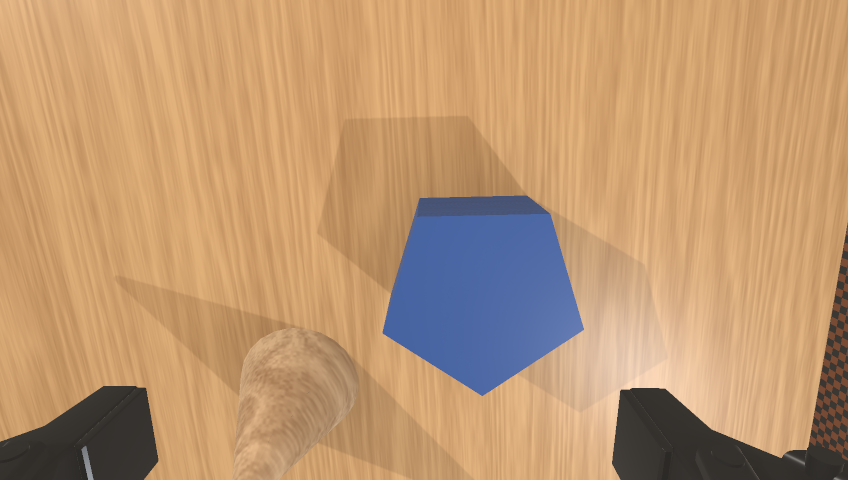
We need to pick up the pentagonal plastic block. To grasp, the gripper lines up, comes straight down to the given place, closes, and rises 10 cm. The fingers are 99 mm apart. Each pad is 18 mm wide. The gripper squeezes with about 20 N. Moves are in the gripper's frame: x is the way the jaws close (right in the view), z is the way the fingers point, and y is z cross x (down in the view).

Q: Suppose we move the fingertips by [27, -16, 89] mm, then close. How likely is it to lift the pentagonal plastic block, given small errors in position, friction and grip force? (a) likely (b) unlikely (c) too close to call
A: c

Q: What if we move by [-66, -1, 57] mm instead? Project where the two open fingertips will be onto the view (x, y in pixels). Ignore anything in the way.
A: [55, 311] and [350, 312]

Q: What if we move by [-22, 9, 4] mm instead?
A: [72, 446] and [505, 448]

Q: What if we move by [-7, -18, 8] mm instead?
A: [131, 330] and [577, 332]

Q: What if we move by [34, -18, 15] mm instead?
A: [324, 319] and [744, 320]

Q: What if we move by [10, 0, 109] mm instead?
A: [318, 267] and [542, 267]

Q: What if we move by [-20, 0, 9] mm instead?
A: [92, 399] and [515, 401]
